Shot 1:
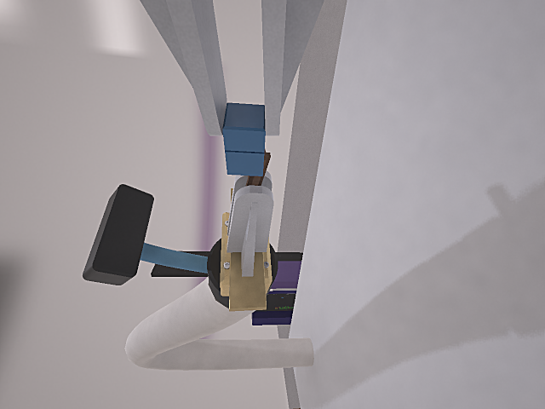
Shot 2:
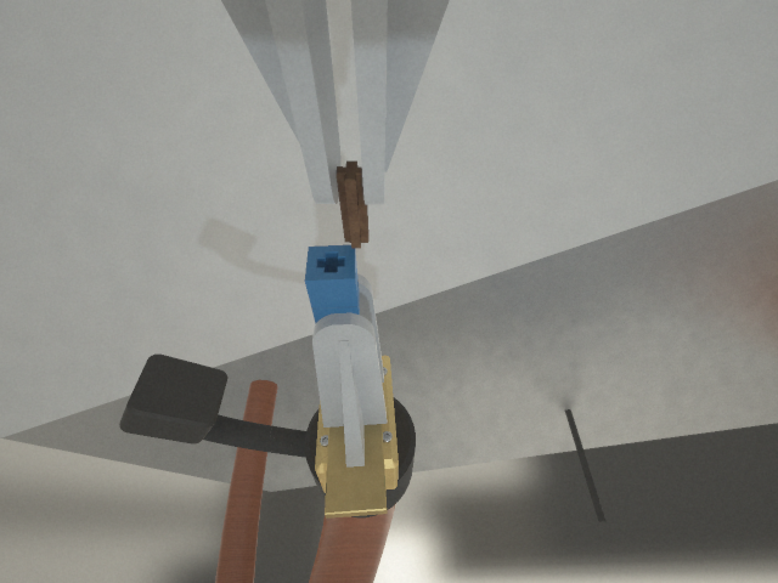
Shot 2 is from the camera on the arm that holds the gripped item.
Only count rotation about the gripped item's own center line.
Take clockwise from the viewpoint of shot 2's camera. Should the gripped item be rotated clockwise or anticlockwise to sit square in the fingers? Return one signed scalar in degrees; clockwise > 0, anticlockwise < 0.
0
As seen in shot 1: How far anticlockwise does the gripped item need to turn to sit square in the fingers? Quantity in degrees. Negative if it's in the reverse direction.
0
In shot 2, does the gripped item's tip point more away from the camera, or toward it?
Away
